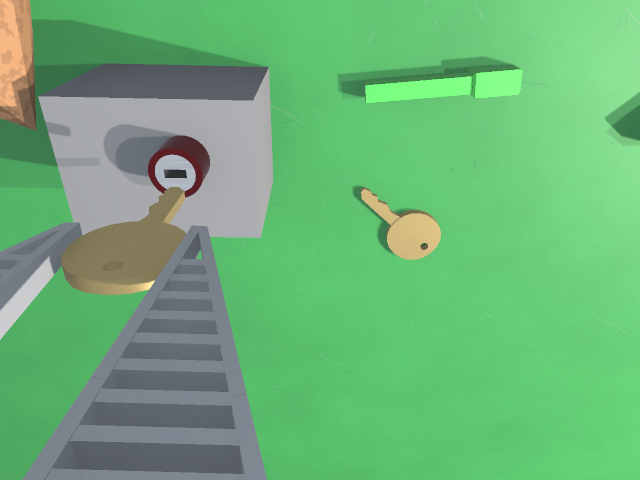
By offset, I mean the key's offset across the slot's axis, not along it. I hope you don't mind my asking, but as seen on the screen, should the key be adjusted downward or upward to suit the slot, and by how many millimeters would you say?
Downward, 1.2 mm

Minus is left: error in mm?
4.4 mm

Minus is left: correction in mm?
-4.4 mm

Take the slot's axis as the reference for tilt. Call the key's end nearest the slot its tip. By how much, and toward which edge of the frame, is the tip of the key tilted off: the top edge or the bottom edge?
2° toward the bottom edge
